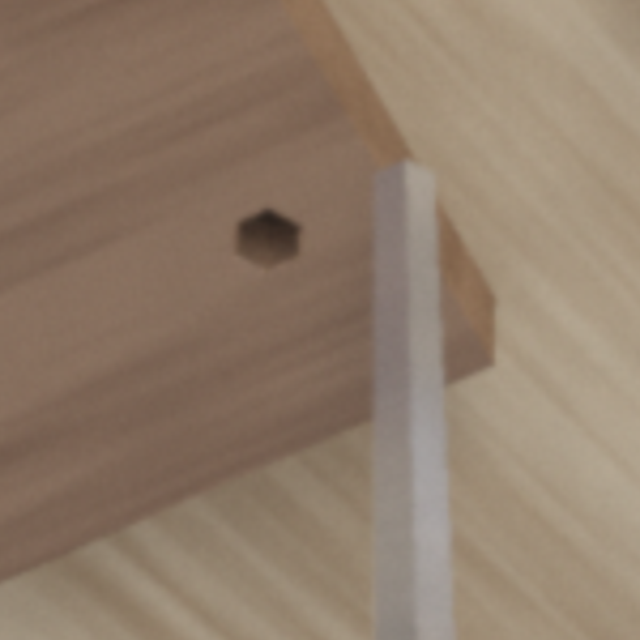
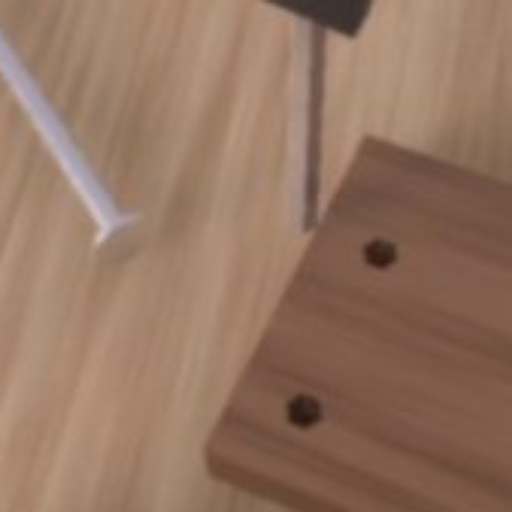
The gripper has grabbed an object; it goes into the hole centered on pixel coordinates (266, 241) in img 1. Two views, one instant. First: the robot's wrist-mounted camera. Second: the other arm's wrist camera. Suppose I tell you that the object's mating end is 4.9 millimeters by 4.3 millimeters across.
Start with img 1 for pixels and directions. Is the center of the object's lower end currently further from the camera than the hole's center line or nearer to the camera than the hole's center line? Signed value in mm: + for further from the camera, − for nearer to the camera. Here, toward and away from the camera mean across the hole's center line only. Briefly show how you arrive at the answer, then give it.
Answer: Img 1: tip at x=403, y=183, hole at x=266, y=241
Img 2: tip at x=301, y=222, hole at x=381, y=253
Let g be the gap along the axis, d the offset away from img 1's camera, and s the offset to the right in img 1
s ≈ 9.1 mm
In img 1 it looks -5.3 mm out along the axis: 0.56 g + 0.83 d - 0.04 s = -5.3
In img 2 it looks -11.1 mm across the axis (right is positive): 0.85 d - 0.53 s = -11.1
Solving: g = 2.1 mm, d = -7.4 mm
Final answer: -7.4

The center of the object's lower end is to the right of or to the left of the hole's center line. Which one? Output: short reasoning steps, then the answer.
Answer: Tip at x=403, y=183, hole at x=266, y=241
Gap along the axis ≈ 2.3 mm
Pushed straight in, it lands at x=404, y=166
Its miss has a component of 125.4 px to the right
Scale that way ≈ 13.78 px/mm
Offset = 125.4 / 13.78 = 9.1 mm
Final answer: right

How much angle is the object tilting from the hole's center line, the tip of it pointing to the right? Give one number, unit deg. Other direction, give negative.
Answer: -5

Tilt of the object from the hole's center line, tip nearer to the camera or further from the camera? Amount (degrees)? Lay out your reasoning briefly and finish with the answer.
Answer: If it were straight, the object would be seen about 32° from end-on
It's seen about 40° from end-on
Its rear end leans 40 - 32 = 8° further from the camera, so its tip points nearer to the camera
Final answer: 8 degrees nearer
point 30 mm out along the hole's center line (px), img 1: x=209, y=526
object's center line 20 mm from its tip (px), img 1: x=407, y=389
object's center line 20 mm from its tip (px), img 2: x=305, y=125
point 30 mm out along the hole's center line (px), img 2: x=378, y=131
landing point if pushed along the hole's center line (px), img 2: x=302, y=230

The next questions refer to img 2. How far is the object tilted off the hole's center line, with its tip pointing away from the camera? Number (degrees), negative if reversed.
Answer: -8

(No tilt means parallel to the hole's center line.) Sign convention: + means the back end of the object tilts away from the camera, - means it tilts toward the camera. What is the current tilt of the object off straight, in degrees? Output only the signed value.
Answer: +8
